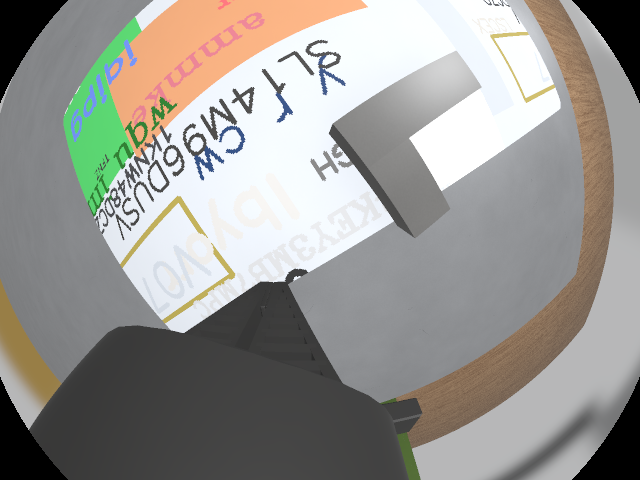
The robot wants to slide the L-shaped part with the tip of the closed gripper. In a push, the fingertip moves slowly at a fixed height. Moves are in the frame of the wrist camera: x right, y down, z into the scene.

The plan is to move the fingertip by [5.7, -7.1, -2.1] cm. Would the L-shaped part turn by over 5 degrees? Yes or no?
No

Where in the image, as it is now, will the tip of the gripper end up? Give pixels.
[395, 137]

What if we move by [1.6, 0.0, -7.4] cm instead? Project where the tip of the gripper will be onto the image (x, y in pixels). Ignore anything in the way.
[280, 385]

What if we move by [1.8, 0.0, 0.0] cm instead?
[310, 291]
